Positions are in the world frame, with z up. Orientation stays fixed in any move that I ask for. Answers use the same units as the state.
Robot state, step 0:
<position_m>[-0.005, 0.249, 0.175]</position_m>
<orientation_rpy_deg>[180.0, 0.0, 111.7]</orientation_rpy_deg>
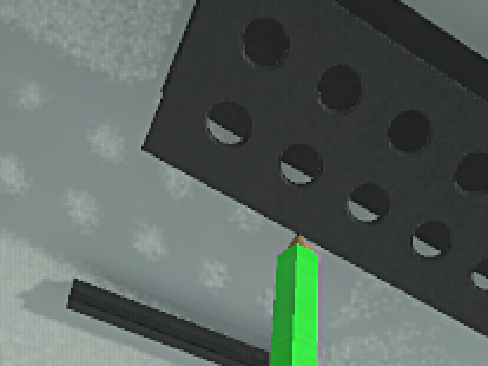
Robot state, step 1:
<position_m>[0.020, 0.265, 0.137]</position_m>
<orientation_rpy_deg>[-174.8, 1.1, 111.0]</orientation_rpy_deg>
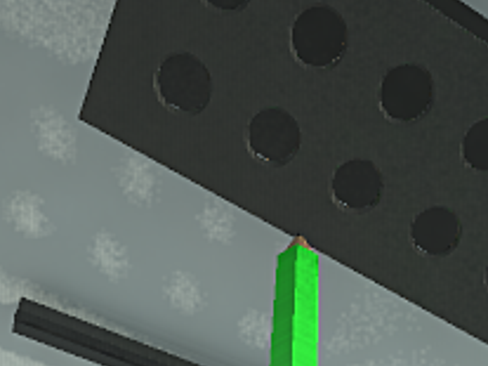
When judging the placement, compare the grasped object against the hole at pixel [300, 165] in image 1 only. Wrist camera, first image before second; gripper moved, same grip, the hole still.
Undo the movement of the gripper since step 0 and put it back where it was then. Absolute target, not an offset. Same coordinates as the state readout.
[-0.005, 0.249, 0.175]
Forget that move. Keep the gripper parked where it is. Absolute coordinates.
[0.020, 0.265, 0.137]
